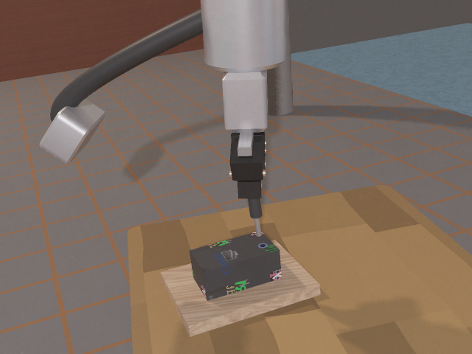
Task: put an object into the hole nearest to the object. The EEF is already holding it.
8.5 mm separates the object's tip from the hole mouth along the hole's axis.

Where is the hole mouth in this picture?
(262, 245)

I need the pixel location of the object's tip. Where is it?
(259, 235)

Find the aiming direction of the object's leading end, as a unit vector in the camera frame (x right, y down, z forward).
[0.13, 0.85, 0.51]

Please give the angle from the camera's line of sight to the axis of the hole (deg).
60°

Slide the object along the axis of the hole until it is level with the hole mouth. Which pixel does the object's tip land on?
(259, 245)

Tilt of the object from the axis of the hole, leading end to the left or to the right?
right

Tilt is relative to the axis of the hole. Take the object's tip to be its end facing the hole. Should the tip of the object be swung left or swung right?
It should be swung left.

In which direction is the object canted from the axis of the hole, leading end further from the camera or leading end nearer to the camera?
further

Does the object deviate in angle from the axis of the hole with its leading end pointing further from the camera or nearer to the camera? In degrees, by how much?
further, 8°

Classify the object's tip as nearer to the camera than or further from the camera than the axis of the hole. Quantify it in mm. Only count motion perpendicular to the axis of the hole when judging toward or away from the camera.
further, 0.1 mm
